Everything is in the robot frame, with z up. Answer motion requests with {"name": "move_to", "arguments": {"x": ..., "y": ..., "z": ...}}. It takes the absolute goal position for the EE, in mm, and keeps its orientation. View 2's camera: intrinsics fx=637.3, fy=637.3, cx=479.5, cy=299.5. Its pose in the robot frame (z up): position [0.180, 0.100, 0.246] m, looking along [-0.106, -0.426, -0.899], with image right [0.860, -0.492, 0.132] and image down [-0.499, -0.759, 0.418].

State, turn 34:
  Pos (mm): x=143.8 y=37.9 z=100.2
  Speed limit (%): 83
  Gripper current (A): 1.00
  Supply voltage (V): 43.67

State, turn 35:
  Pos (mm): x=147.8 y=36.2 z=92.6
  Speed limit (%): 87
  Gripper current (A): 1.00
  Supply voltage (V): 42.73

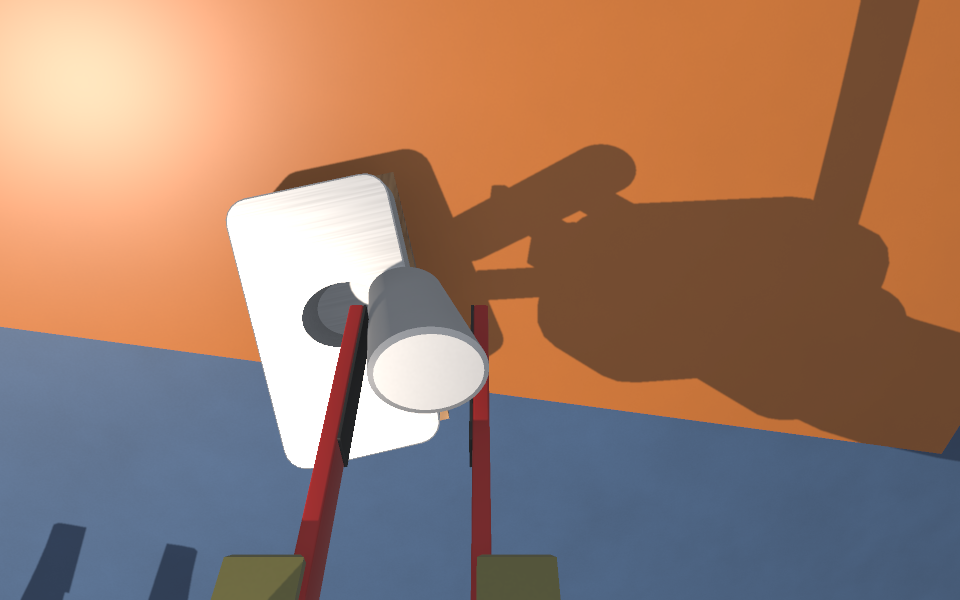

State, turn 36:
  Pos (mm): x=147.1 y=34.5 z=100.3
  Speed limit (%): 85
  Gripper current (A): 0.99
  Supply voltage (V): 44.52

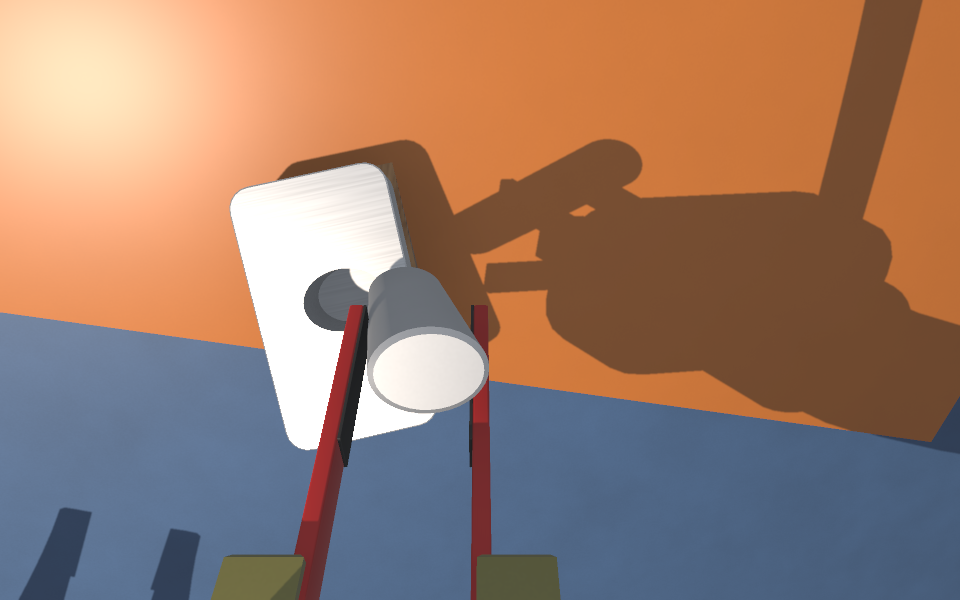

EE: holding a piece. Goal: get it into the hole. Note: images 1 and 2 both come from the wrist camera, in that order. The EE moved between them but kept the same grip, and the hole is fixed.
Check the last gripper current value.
0.99 A

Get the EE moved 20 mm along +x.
{"name": "move_to", "arguments": {"x": 167.1, "y": 34.5, "z": 100.3}}
